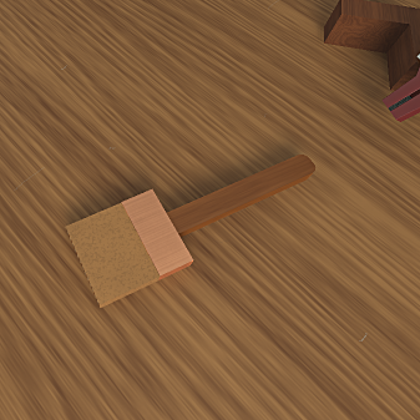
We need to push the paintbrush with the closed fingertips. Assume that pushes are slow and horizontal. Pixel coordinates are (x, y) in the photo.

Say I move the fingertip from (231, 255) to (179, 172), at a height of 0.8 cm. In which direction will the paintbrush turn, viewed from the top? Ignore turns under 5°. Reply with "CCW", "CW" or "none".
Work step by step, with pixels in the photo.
In the photo, it goes mostly up.
The center of mass is at (171, 226).
The push's line passes right of the center of mass.
Pushing up, right of the center of mass, turns it counterclockwise.
Answer: CCW
